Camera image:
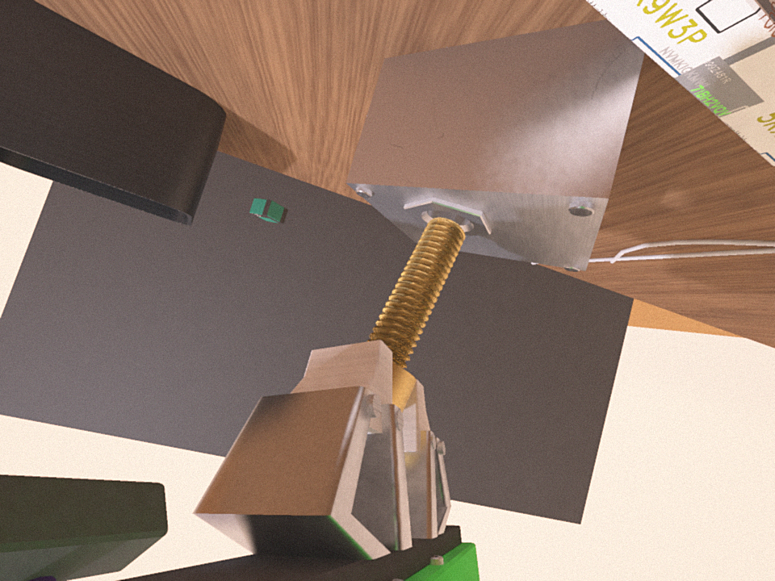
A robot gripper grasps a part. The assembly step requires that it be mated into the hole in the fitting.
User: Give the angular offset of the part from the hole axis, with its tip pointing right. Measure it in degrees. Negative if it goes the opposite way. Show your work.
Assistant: Tip at [446, 230]
30 mm back along its center line: [415, 294]
If it were straight, that would be at [425, 304]
The difference has a component of 12.2 px left
At about 2.72 px/mm, that's 12.2 / 2.72 = 4.5 mm
Its rear end leans asin(4.5 / 30) = 9° that way, so its tip points right
Final answer: 9

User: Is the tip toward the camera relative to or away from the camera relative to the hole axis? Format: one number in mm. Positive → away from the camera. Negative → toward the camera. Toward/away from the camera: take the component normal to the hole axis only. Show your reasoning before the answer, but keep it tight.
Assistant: Tip at [446, 230], hole at [446, 221]
Gap along the axis ≈ 4.5 mm
Pushed straight in, it lands at [449, 219]
Its miss has a component of 2.7 px toward the camera
Scale that way ≈ 0.83 px/mm
Offset = 2.7 / 0.83 = 3.3 mm
Final answer: -3.3

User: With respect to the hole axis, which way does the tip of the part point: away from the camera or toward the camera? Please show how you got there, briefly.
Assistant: If it were straight, the part would be seen about 73° from end-on
It's seen about 55° from end-on
Its rear end leans 73 - 55 = 18° toward the camera, so its tip points away from the camera
Final answer: Away
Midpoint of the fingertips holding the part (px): [374, 371]
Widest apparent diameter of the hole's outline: 44 px
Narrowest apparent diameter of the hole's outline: 14 px
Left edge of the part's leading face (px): [429, 223]
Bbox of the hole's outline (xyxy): [425, 212, 468, 230]
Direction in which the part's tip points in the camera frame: [0.44, -0.83, 0.36]
